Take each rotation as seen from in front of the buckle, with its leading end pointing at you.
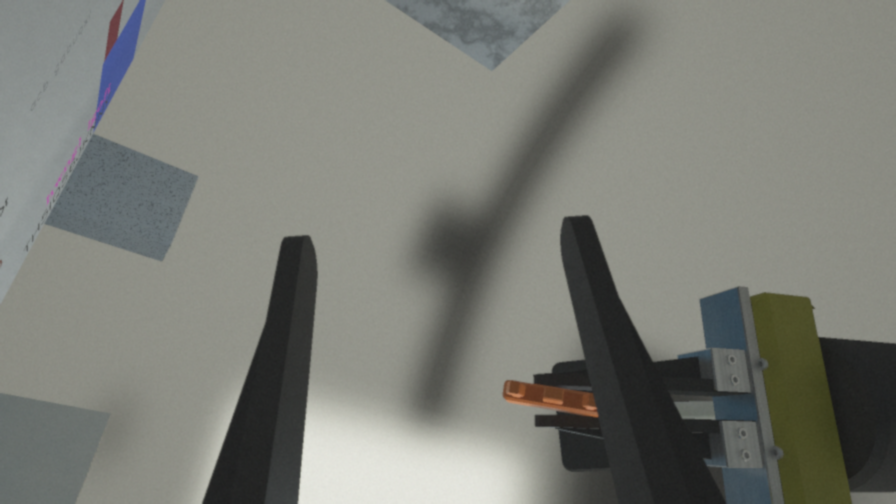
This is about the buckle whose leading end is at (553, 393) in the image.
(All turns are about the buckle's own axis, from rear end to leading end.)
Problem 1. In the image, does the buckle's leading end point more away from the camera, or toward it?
Toward
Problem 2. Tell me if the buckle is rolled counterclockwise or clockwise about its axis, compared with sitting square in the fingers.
Clockwise
